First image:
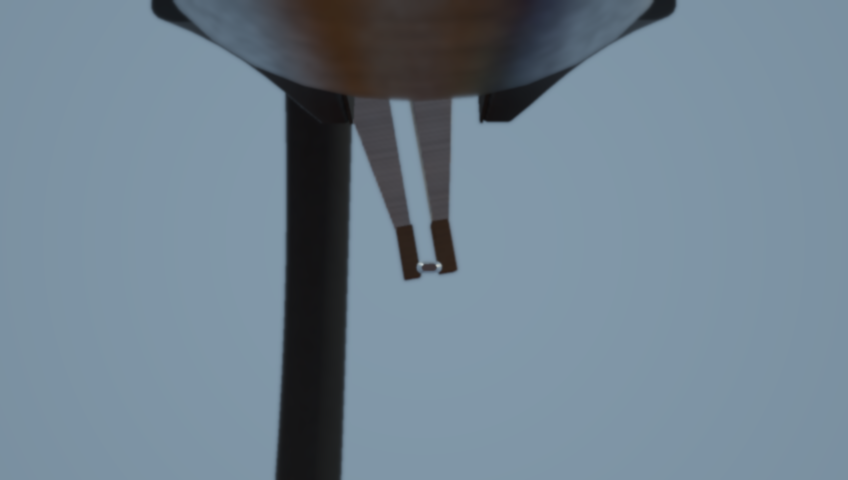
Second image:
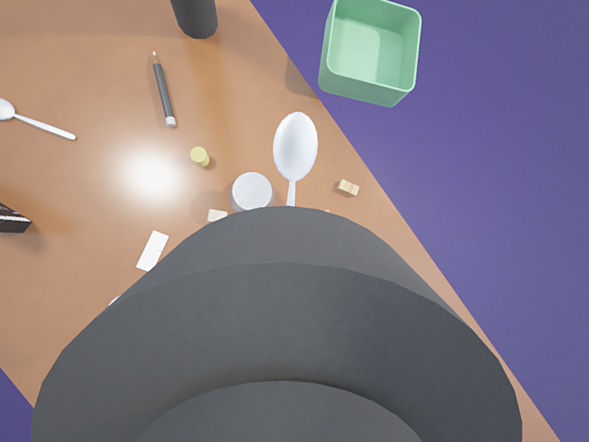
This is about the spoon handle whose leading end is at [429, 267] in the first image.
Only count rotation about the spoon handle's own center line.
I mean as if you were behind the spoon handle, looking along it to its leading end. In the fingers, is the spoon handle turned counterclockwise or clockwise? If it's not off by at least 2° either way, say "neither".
Counterclockwise
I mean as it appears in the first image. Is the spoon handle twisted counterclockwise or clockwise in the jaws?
Clockwise
